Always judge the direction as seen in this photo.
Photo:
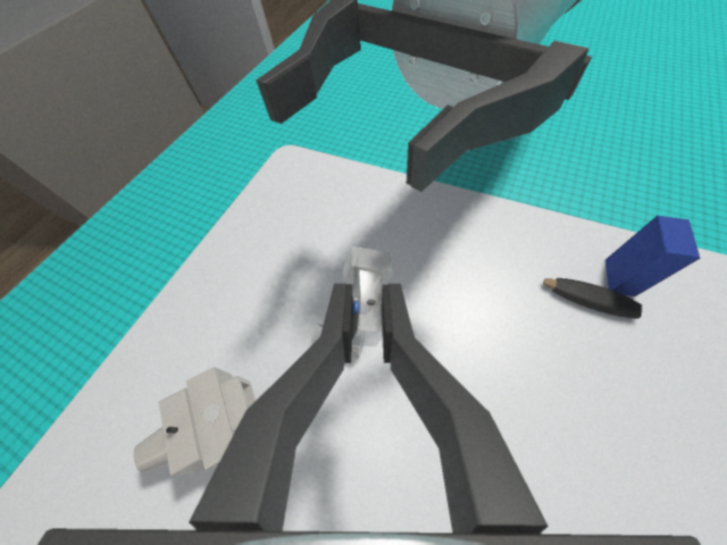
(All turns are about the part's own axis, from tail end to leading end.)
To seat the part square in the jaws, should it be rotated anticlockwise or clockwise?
anticlockwise
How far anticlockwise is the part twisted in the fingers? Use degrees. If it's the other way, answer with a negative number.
-14.4
